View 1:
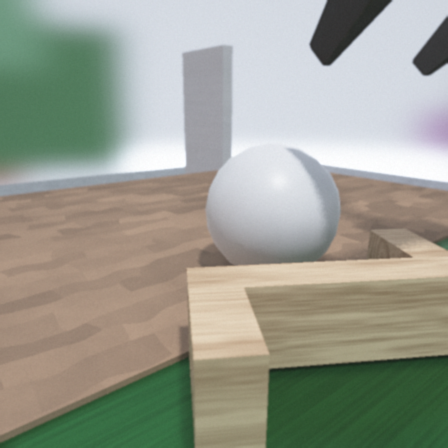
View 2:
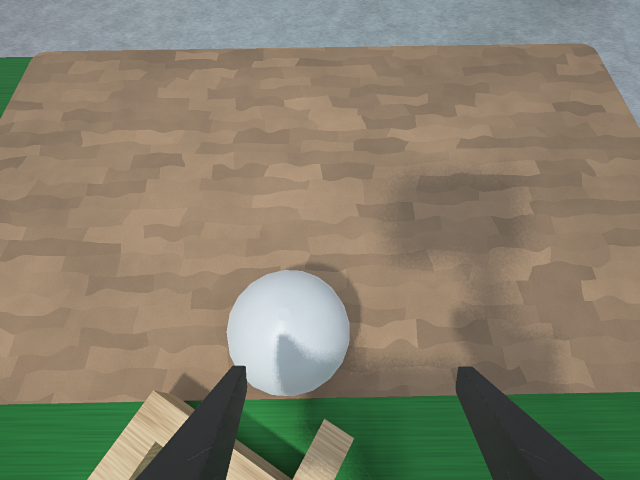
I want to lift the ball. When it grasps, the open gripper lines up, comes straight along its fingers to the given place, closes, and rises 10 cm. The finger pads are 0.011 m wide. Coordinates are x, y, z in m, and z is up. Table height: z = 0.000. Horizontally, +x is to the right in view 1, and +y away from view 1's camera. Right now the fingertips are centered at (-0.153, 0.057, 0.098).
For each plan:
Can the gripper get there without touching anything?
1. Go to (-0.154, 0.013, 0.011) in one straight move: No
